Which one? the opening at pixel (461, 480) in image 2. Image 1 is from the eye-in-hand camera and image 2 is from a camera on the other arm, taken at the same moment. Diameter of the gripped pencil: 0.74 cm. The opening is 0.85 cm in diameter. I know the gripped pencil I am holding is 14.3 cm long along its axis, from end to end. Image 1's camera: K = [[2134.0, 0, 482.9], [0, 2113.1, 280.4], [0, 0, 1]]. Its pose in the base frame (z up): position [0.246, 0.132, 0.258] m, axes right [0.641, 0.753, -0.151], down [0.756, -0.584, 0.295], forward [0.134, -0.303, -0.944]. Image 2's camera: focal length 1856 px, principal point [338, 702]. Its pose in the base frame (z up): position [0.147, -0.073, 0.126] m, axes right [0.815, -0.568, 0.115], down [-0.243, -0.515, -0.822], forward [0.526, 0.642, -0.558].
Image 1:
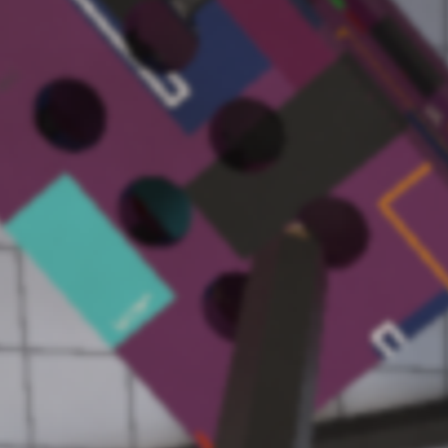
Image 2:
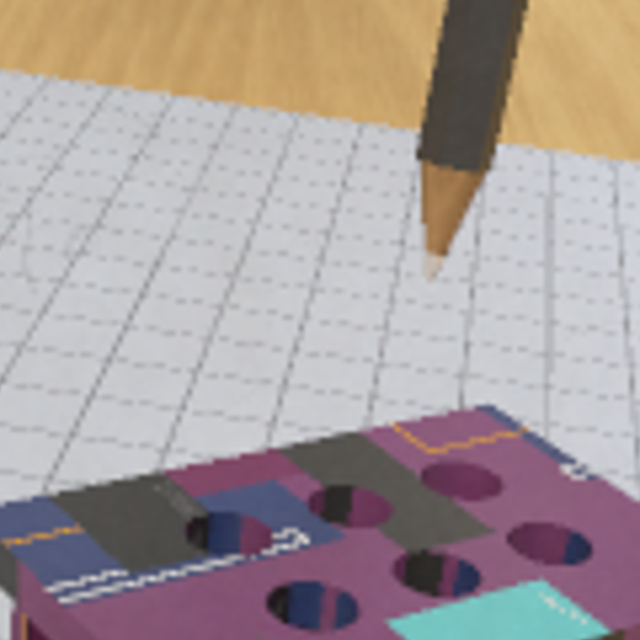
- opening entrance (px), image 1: [331, 233]
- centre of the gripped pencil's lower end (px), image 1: [296, 228]
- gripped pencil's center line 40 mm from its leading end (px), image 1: [271, 388]
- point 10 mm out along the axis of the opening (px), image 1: [310, 259]
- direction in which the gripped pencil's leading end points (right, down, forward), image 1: [-0.03, -0.35, 0.94]
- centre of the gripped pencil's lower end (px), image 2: [429, 281]
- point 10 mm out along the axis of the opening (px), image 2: [477, 390]
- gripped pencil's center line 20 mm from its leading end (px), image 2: [473, 66]
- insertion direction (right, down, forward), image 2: [-0.11, 0.82, 0.56]
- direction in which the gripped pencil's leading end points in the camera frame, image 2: [-0.19, 0.90, 0.40]
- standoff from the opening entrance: 20 mm
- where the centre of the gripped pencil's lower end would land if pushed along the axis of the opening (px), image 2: [401, 466]
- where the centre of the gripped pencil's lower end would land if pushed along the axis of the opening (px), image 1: [340, 178]
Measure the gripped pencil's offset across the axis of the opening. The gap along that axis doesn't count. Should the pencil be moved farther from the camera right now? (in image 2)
No
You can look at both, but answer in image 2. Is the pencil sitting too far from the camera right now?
Yes
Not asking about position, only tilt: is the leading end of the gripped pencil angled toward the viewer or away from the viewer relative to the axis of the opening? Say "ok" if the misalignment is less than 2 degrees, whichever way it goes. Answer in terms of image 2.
toward
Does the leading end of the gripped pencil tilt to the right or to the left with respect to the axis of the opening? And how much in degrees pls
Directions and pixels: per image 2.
left, 3 degrees
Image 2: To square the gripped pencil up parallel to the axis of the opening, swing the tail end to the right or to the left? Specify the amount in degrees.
left, 3 degrees
